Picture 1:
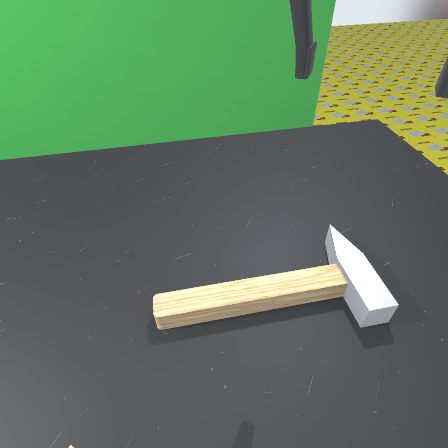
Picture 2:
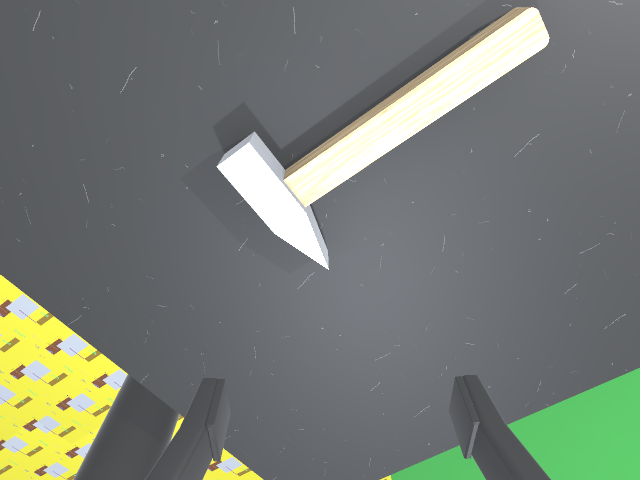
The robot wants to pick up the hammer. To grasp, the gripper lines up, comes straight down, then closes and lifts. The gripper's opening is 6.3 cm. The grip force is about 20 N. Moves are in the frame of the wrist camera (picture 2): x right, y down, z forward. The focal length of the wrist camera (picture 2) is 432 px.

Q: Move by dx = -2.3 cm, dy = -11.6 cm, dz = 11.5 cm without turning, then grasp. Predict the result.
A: The fingers miss it, and close on air.

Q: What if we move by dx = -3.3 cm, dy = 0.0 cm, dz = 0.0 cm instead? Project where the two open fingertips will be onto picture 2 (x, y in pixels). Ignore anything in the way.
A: (111, 395) and (334, 393)

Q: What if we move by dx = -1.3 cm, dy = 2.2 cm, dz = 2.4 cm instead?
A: (204, 434) and (390, 432)

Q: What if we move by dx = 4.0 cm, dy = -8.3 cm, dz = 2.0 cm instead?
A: (363, 123) and (554, 120)

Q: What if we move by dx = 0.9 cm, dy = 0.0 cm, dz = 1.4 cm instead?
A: (267, 379) and (467, 377)

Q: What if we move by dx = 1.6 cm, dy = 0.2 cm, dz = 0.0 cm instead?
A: (285, 402) and (508, 399)

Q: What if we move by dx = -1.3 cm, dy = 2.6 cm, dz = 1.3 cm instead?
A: (196, 463) and (397, 460)
